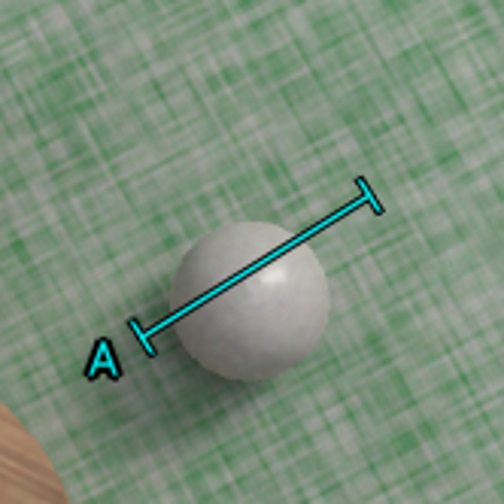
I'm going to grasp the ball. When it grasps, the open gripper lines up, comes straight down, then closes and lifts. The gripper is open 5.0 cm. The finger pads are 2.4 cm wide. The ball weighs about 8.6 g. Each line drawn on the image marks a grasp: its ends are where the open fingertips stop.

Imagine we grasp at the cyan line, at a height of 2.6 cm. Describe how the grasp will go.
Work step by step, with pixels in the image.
Open fingertips: (142, 337) and (369, 195)
Way in: clear.
The fingers overlap it by 0.5 cm from their tips.
They meet a corner or a slope.
That's too steep for friction to hold.
Answer: It slips out of the fingers as they lift.
